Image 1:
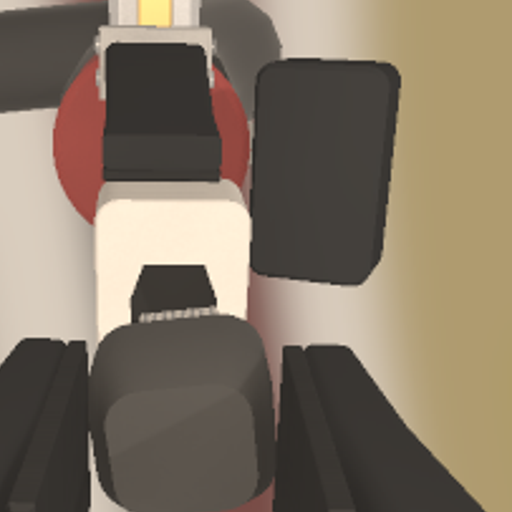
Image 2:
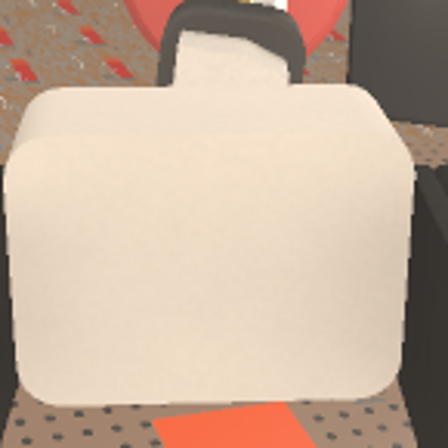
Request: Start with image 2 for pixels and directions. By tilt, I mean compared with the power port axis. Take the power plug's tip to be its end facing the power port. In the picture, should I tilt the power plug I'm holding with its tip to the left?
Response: No
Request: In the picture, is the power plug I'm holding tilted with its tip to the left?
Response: Yes
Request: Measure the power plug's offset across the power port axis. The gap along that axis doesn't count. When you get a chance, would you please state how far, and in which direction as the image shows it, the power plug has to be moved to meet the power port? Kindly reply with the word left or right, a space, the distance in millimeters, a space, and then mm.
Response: left 5.3 mm
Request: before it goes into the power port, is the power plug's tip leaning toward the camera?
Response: yes
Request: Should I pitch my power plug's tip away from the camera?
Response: Yes.
